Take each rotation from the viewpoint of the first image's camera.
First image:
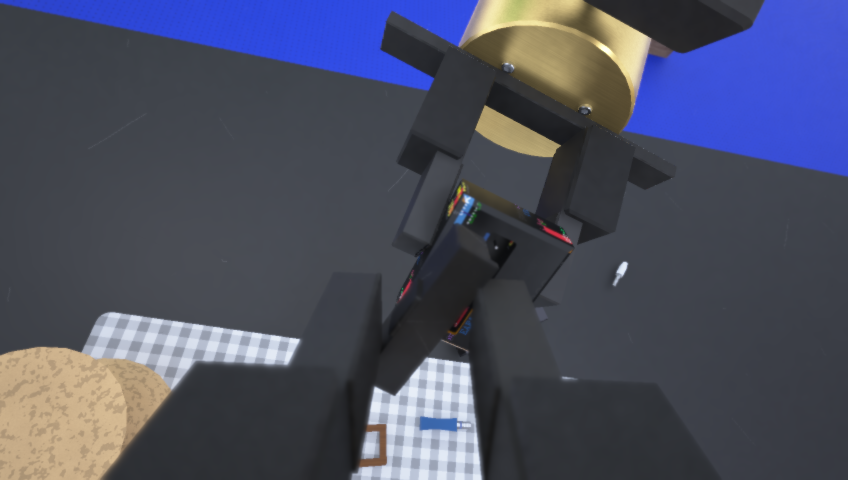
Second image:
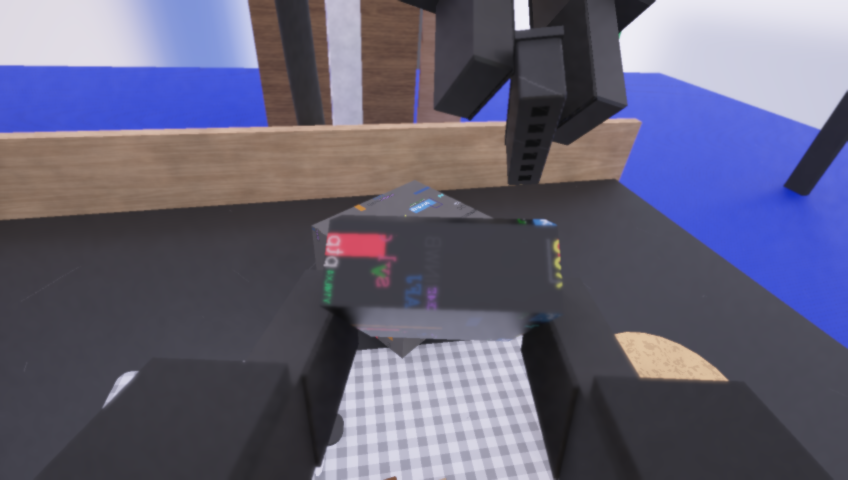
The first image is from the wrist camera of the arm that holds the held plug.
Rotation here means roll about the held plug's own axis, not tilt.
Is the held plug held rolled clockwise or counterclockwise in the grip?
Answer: clockwise
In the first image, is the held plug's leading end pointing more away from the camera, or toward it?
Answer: away
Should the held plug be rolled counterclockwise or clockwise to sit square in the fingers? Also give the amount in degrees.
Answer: counterclockwise, 30°
